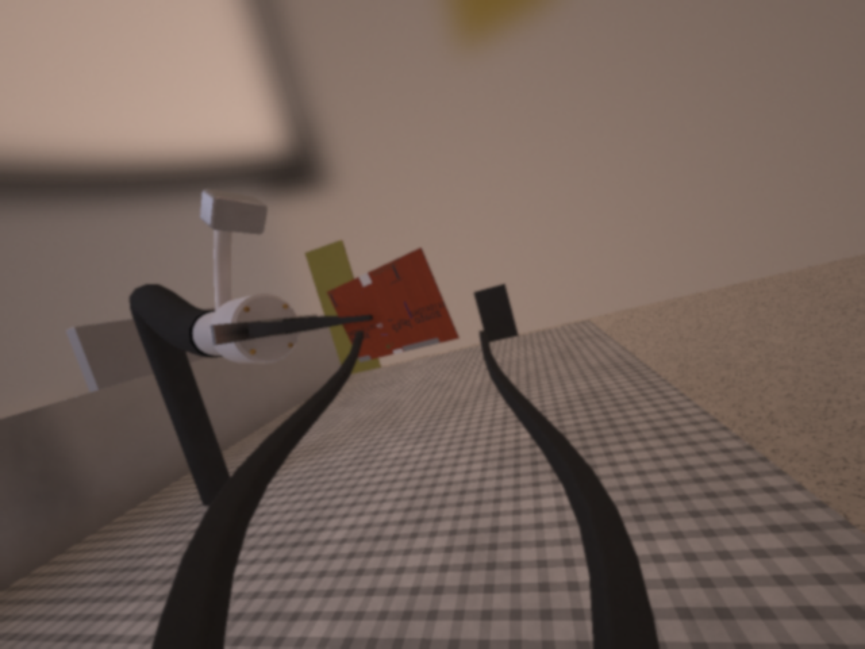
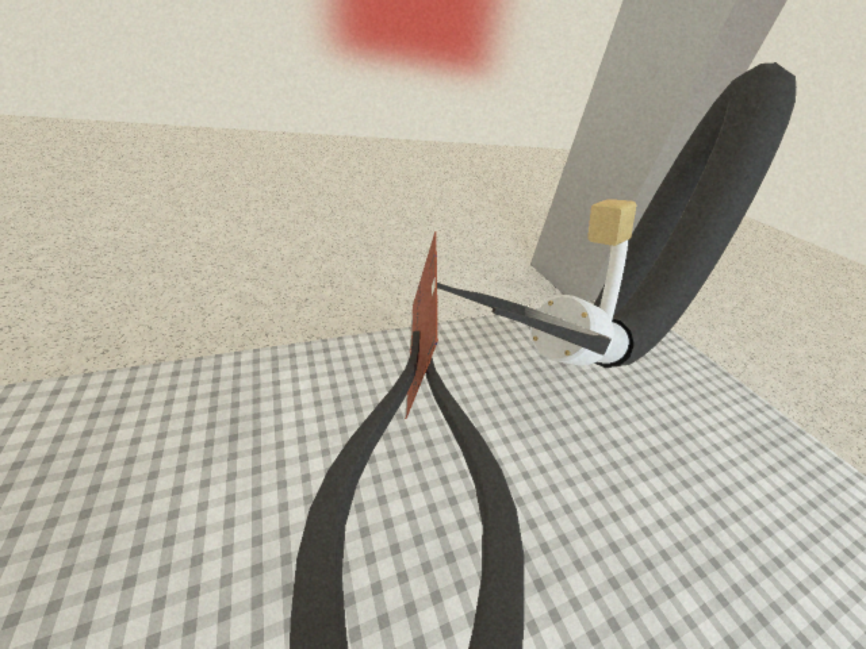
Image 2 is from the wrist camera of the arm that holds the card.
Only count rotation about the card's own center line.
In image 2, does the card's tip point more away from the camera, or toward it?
Away

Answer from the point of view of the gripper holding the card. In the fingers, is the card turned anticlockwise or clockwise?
Clockwise

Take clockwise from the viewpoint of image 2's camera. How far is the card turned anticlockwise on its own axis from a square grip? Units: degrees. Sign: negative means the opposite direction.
-15.4

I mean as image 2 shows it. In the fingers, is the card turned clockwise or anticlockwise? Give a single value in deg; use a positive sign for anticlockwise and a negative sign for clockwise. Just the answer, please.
-15.4

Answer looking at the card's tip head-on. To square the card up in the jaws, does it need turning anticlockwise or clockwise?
Clockwise
